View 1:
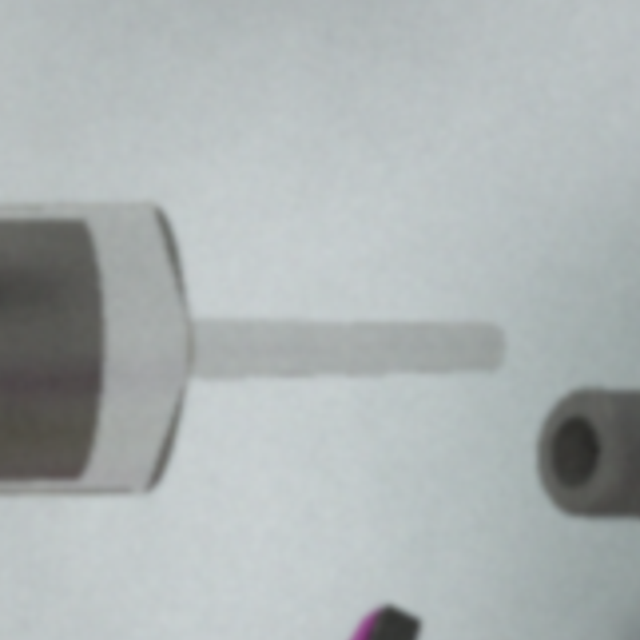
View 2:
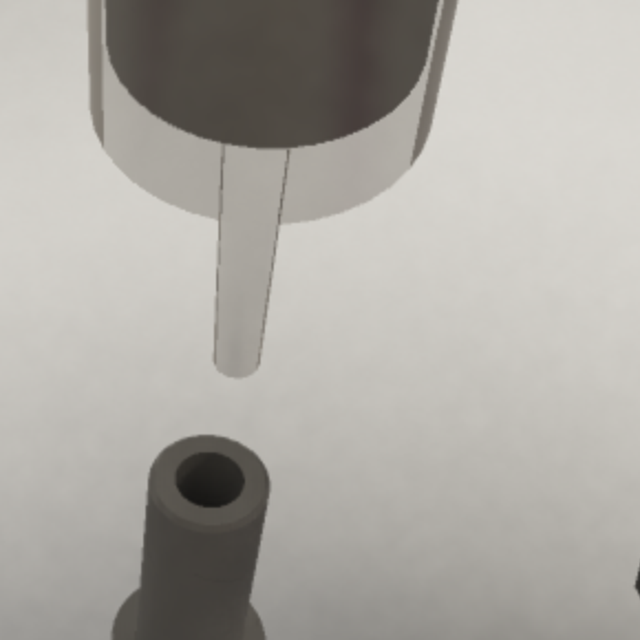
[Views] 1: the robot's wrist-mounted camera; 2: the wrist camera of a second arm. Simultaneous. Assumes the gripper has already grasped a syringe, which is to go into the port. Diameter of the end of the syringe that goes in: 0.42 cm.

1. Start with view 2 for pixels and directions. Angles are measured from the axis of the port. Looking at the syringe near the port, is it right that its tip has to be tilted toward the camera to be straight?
Yes
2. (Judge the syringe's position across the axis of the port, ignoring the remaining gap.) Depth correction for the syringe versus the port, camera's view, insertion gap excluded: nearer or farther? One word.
nearer
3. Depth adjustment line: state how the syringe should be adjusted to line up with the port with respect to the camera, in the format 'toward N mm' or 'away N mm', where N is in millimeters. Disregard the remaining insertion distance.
toward 7 mm
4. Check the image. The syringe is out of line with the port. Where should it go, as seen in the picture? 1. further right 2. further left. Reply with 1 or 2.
2
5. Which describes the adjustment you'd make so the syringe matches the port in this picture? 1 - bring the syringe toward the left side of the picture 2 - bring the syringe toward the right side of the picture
1
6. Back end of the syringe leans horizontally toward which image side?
Left
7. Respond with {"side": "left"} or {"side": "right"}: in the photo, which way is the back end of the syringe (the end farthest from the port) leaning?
{"side": "left"}
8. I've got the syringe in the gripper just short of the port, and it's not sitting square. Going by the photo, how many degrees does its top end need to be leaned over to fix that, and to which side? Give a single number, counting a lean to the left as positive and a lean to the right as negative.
-1.8°
